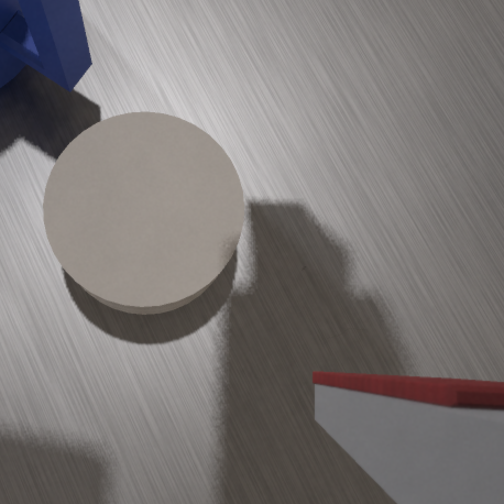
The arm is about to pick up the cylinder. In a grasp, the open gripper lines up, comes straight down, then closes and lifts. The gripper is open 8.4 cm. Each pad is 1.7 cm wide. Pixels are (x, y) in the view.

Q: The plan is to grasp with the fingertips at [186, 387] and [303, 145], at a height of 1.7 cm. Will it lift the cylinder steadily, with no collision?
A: No.
